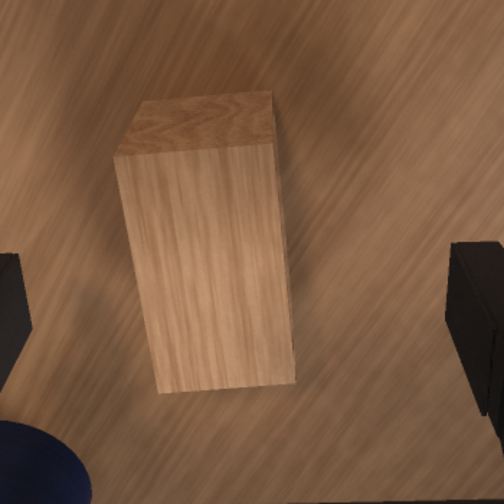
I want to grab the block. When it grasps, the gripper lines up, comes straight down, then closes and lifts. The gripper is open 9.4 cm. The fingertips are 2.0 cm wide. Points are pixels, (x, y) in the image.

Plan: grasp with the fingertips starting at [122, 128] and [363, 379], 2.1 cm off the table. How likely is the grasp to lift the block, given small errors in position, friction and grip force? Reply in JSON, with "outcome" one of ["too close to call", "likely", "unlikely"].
{"outcome": "too close to call"}
